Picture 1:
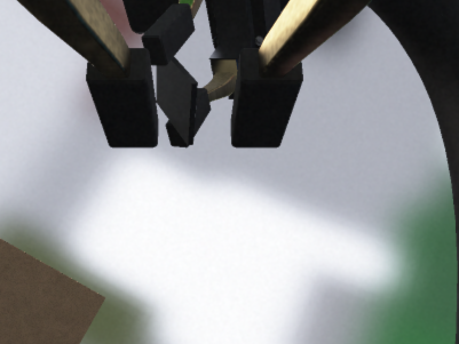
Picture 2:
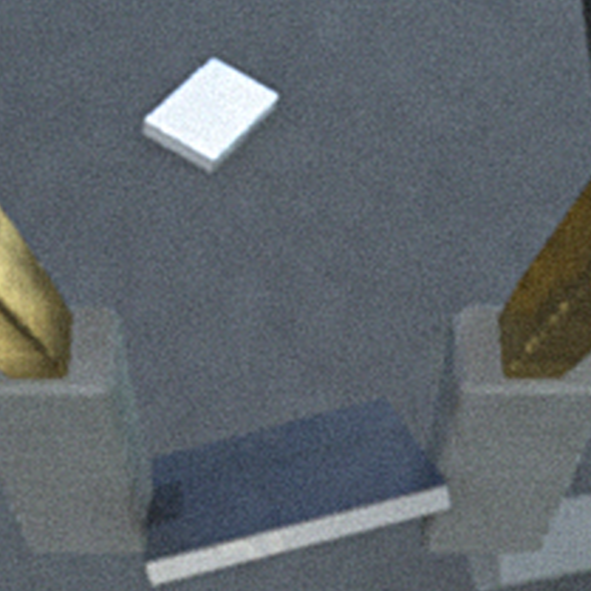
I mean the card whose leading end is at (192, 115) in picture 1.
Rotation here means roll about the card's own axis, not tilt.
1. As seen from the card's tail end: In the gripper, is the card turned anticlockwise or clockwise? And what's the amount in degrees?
anticlockwise, 14 degrees

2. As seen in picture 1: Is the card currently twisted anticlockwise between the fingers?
no

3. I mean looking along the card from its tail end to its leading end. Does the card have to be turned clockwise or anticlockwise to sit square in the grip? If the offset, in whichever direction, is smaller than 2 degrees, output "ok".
clockwise
